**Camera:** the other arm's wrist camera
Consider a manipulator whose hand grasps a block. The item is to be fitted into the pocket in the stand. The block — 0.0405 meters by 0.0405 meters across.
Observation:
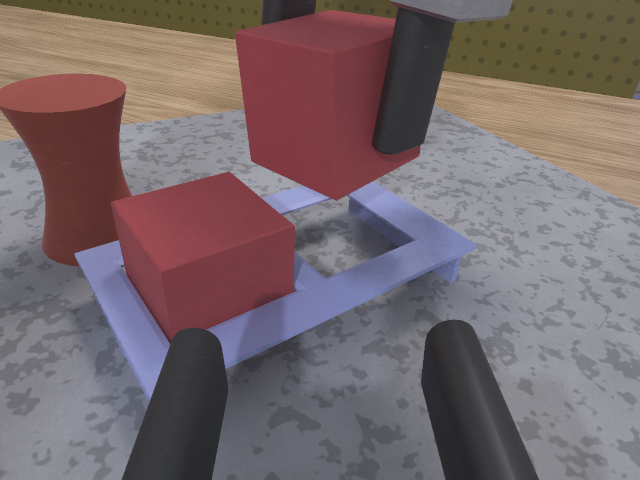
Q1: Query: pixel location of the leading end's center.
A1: (334, 160)

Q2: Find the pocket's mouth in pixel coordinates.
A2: (337, 227)

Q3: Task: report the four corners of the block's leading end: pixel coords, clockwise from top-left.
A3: (253, 162), (333, 129), (416, 157), (336, 200)

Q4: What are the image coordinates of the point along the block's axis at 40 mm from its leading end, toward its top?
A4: (332, 35)

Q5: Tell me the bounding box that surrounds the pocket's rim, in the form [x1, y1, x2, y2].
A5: [259, 190, 416, 276]

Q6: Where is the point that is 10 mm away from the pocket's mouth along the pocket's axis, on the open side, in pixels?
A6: (338, 205)

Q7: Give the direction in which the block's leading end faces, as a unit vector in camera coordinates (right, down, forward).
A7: [0.04, 0.82, 0.57]

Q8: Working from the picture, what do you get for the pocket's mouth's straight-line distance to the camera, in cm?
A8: 18.8 cm

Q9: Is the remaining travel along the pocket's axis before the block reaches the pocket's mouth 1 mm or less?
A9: No

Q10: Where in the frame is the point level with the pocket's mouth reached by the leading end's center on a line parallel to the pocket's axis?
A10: (329, 232)

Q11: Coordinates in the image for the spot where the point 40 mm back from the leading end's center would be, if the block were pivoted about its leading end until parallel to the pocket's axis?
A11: (344, 35)

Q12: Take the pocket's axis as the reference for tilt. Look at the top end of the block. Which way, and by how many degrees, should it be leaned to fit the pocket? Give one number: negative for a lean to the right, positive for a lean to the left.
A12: -5°

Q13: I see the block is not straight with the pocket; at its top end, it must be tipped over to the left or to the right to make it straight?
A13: It must be tipped to the right.

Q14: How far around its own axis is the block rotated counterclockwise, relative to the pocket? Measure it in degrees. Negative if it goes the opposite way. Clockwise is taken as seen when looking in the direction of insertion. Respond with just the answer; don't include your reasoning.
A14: +8

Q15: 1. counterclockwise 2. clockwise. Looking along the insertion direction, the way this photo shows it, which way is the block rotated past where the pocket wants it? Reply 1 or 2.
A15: 1

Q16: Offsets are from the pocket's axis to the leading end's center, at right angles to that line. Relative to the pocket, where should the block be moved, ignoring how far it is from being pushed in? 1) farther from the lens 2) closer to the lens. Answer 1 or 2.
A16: 1

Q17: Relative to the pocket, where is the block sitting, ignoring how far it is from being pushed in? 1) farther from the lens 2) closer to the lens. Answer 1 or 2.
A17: 2

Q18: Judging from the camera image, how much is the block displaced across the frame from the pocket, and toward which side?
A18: 2.6 mm toward the left

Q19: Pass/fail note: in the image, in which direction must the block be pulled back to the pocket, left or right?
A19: Right

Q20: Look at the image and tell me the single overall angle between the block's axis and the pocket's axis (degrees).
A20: 5°
